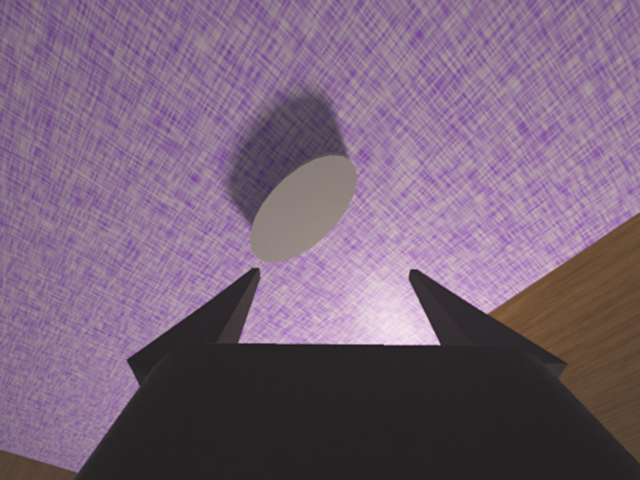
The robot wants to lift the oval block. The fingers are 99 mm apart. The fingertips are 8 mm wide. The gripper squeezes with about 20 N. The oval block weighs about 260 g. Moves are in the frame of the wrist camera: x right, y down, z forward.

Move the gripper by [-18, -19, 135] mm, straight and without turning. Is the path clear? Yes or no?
No

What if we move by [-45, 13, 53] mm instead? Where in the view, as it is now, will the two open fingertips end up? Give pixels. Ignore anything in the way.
[224, 279] and [335, 280]

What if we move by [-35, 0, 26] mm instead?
[224, 267] and [351, 268]
